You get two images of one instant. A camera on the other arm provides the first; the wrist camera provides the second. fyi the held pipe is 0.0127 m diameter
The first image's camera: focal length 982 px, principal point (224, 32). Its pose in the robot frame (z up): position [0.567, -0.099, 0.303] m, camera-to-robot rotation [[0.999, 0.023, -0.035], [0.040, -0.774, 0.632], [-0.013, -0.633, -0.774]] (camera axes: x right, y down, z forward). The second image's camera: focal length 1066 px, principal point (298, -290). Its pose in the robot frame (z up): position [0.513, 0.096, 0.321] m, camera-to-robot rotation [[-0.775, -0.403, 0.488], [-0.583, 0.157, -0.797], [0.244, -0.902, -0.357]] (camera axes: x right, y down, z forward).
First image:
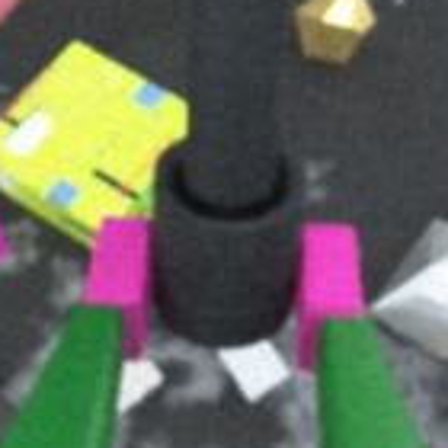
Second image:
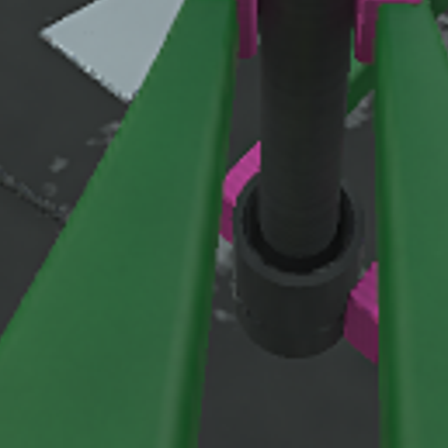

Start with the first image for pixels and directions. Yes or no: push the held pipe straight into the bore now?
Yes. It's lined up and straight, so slide it straight in.
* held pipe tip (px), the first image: (229, 174)
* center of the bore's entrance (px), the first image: (229, 175)
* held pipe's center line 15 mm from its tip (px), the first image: (234, 87)
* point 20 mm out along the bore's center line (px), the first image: (236, 56)
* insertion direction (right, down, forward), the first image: [-0.04, 0.84, 0.54]
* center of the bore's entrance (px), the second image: (298, 219)
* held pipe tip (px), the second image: (298, 219)
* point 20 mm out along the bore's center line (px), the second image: (301, 147)
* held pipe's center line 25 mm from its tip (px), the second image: (302, 126)
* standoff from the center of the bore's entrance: 0 mm
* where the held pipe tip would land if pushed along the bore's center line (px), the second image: (298, 219)
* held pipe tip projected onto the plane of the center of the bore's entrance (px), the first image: (229, 175)
